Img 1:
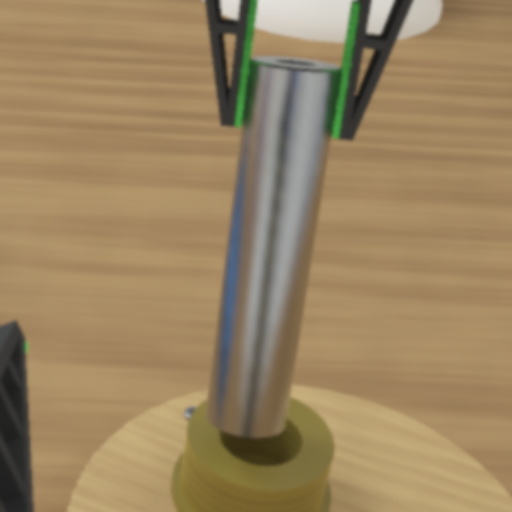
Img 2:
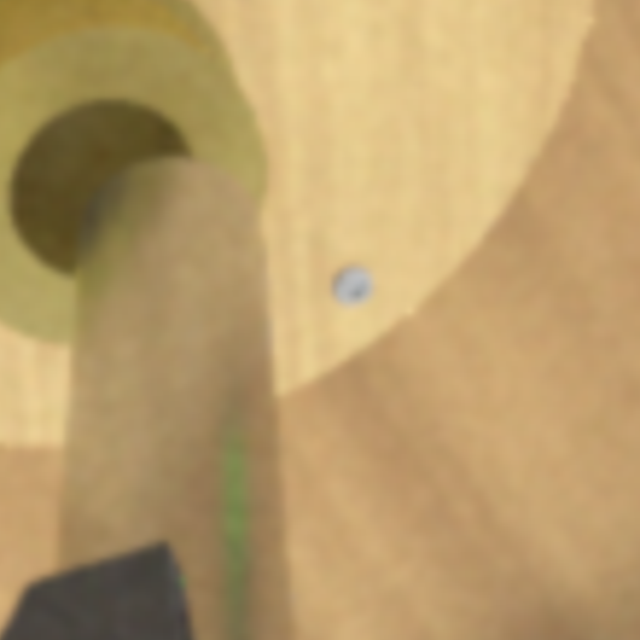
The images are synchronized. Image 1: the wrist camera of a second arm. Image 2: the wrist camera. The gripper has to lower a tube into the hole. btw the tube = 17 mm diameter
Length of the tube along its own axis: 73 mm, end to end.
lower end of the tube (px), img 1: x=245, y=418
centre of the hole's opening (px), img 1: x=260, y=436
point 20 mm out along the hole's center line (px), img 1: x=274, y=365
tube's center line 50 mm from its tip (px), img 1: x=278, y=185
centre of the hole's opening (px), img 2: x=103, y=190
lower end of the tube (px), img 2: x=172, y=239
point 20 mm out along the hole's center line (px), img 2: x=157, y=274
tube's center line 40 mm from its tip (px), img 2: x=172, y=507
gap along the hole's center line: 7.4 mm
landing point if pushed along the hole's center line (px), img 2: x=152, y=210
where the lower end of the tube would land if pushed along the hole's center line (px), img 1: x=241, y=444

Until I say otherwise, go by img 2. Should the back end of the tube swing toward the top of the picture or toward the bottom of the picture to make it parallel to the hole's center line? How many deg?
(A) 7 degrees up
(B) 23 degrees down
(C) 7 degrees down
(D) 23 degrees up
A

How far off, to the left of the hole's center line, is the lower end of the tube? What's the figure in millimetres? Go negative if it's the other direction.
-4.7

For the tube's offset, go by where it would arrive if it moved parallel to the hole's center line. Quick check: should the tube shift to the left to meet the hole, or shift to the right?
It should shift to the left.

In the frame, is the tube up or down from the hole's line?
It's down from the line in the frame.

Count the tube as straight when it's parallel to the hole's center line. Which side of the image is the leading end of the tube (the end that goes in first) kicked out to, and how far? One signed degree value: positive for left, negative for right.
-15°

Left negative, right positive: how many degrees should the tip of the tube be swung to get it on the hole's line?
-15°
